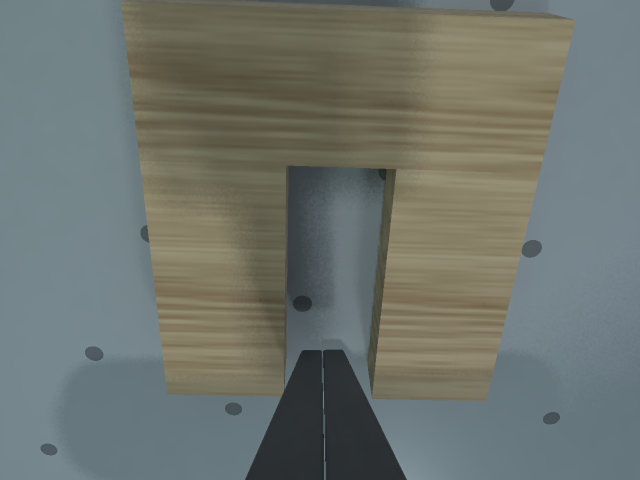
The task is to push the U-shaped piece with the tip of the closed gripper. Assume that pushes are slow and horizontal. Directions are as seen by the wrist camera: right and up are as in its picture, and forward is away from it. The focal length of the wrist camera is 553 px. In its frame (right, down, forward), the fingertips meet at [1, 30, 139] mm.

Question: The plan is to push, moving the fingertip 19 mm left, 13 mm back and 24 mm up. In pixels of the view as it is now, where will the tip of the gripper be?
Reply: [238, 266]

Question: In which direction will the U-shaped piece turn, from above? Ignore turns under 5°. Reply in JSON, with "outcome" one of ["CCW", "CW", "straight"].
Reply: {"outcome": "CW"}

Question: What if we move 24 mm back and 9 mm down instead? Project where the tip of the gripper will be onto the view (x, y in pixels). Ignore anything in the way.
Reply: [323, 428]
